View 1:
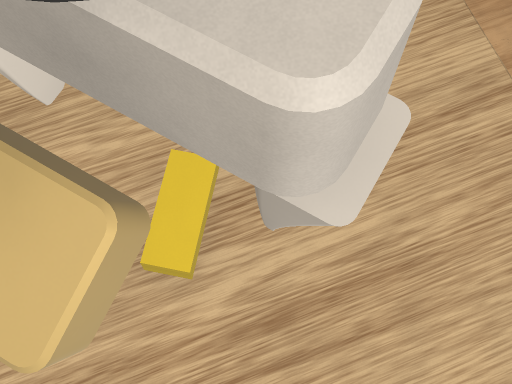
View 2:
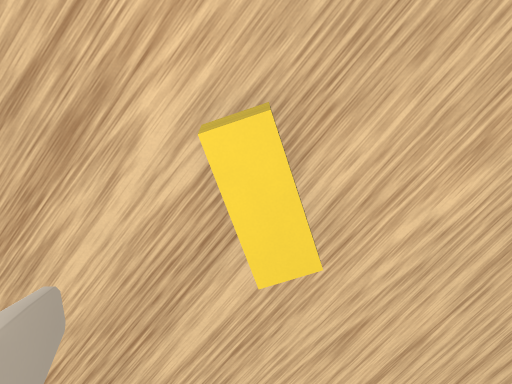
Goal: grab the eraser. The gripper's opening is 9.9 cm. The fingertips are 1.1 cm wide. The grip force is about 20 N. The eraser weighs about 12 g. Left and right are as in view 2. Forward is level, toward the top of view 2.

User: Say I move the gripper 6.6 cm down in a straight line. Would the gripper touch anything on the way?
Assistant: Yes
